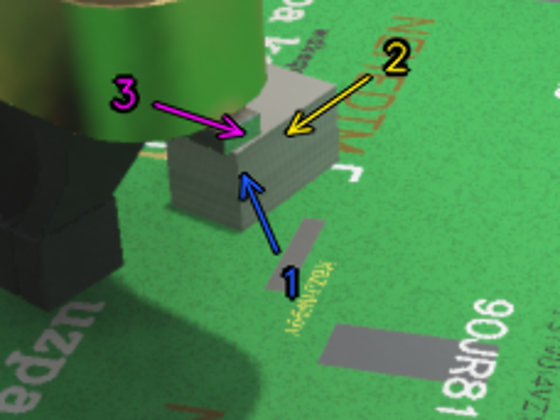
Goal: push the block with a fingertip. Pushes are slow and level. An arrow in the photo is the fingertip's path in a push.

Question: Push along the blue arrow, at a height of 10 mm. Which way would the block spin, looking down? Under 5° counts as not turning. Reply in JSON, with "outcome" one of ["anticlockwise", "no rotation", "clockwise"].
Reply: {"outcome": "clockwise"}
